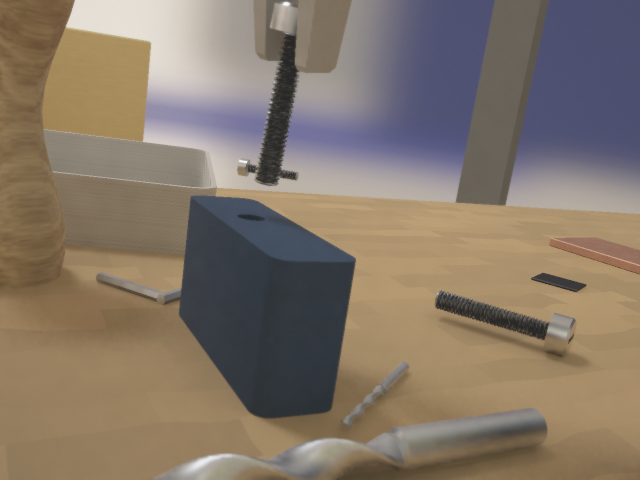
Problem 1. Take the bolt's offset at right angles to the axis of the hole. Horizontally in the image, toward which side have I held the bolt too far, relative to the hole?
The right.
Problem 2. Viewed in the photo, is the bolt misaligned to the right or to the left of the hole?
Right
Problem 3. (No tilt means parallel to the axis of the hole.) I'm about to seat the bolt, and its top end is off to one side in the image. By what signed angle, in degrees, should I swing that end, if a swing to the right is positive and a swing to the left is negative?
-4°
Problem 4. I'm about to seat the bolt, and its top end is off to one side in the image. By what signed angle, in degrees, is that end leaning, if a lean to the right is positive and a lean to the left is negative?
4°
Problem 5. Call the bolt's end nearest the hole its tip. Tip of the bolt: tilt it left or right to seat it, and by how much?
Right by 4°
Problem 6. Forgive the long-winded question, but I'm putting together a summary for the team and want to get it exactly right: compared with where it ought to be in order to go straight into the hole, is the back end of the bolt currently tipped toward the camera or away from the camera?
Toward
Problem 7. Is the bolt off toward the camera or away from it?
away
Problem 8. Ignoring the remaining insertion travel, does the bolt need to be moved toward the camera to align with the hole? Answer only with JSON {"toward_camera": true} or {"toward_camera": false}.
{"toward_camera": true}
